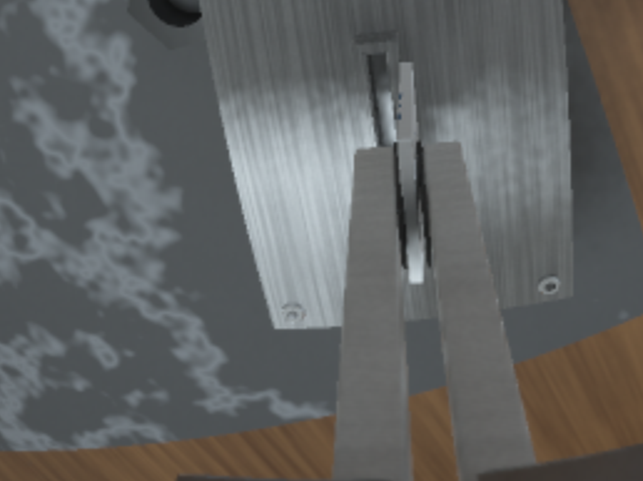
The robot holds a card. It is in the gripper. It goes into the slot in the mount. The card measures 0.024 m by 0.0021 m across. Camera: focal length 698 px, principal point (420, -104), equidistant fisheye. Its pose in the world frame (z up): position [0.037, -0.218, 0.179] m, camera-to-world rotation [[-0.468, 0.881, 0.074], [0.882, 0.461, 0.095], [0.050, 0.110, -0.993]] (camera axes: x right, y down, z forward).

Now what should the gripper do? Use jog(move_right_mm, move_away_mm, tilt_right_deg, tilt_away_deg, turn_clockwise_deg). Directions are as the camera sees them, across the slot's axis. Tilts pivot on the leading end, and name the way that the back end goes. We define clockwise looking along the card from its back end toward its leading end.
jog(-4.7, -0.7, 2, 1, -2)
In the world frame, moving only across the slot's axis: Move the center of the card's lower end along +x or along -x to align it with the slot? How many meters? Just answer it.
0.0017 m +x
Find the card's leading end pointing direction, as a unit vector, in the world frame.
[0.00, 0.04, -1.00]
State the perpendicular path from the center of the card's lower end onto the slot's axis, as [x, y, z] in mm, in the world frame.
[1.7, -4.4, 0.0]
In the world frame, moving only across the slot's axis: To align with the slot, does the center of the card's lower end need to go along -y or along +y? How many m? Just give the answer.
0.0044 m -y
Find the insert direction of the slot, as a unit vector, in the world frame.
[0.00, 0.00, -1.00]
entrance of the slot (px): (384, 120)
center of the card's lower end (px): (411, 124)
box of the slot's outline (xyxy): [366, 54, 402, 181]
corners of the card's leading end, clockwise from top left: (400, 62), (412, 61), (421, 181), (409, 181)
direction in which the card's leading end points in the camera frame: [-0.01, -0.09, 1.00]
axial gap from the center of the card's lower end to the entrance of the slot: 0.0004 m
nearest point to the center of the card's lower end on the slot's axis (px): (384, 121)
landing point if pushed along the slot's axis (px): (411, 123)
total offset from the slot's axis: 0.0047 m
